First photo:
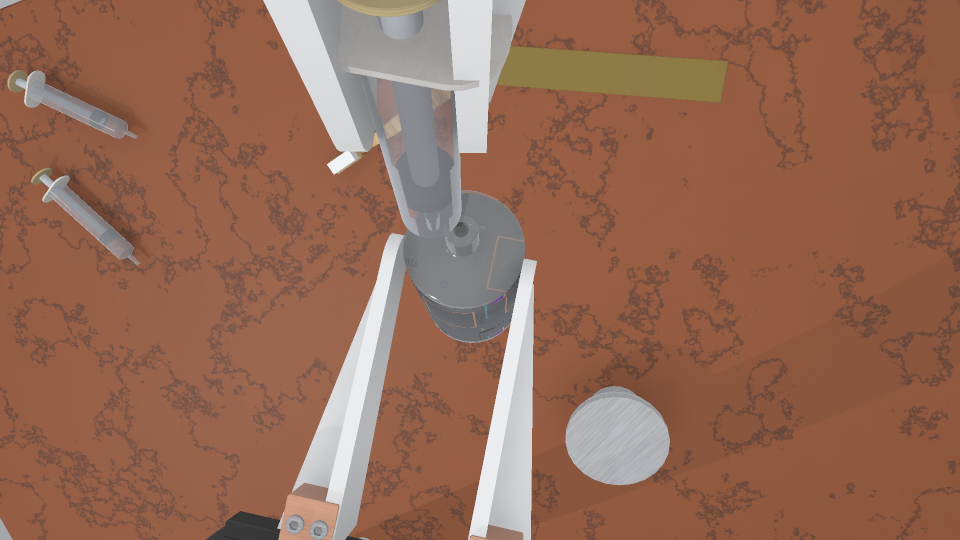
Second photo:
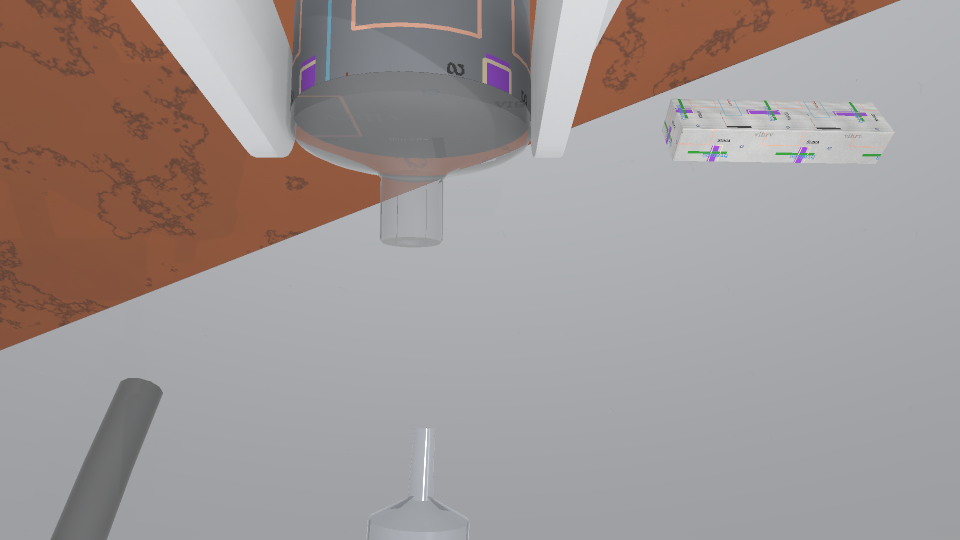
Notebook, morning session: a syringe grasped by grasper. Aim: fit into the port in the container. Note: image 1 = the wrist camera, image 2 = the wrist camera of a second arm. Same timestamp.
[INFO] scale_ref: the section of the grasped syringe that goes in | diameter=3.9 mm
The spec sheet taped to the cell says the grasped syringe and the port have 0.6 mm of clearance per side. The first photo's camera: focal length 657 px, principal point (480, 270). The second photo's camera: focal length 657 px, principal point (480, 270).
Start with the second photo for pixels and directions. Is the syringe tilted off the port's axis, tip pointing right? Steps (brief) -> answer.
Tip at (424, 427)
10 mm back along its center line: (420, 495)
If it were straight, that would be at (423, 495)
The difference has a component of 3.4 px left
At about 6.67 px/mm, that's 3.4 / 6.67 = 0.5 mm
Its rear end leans asin(0.5 / 10) = 3° that way, so its tip points right
Answer: Yes

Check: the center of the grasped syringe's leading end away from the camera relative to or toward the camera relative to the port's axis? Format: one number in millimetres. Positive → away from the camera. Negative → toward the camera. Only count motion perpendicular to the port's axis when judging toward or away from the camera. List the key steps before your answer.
The second photo: tip at (424, 427), port at (411, 242)
The first photo: tip at (433, 226), port at (460, 229)
Let g be the gap along the axis, d the offset away from the second photo's camera, and s the offset to the right in the second photo
s ≈ 2.5 mm
In the second photo it looks 28.2 mm out along the axis: 0.98 g + 0.18 d = 28.2
In the first photo it looks 2.2 mm out along the axis: 0.33 g + 0.84 d + 0.43 s = 2.2
Solving: g = 30.7 mm, d = -10.7 mm
Answer: -10.7
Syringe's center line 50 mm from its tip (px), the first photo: (421, 146)
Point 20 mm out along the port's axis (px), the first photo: (456, 207)
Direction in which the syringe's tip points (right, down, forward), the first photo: [-0.02, 0.25, 0.97]
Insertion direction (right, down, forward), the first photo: [0.03, 0.26, 0.96]
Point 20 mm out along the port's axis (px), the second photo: (409, 358)
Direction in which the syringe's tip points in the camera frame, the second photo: [0.05, -0.99, 0.14]
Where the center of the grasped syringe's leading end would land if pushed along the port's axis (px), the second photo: (426, 231)
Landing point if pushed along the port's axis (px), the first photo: (443, 257)

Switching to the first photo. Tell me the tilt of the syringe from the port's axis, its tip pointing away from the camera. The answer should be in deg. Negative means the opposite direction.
2

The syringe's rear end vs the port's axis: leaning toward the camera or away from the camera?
Toward
